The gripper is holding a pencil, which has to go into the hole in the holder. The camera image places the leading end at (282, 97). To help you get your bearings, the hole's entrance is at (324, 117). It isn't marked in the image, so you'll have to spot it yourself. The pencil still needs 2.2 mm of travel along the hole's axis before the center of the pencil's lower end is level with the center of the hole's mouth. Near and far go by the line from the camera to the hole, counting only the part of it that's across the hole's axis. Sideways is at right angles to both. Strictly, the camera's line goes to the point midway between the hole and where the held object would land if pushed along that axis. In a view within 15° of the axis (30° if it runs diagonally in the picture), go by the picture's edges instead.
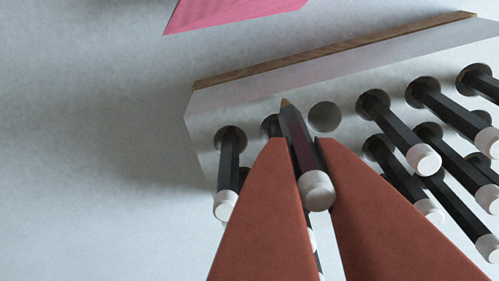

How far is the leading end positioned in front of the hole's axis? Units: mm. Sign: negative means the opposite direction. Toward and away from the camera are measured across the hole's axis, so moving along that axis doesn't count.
19.4

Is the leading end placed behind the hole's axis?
No

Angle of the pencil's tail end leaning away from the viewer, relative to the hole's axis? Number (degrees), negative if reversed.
1

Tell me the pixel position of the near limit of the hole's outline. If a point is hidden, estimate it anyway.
(318, 103)

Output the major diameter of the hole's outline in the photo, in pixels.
34 px

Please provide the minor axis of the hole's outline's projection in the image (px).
30 px

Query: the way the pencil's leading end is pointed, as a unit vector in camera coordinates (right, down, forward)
[-0.03, -0.43, 0.90]

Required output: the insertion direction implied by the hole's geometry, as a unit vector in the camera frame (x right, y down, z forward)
[-0.02, -0.43, 0.90]

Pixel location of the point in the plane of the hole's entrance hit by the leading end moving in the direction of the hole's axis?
(282, 95)
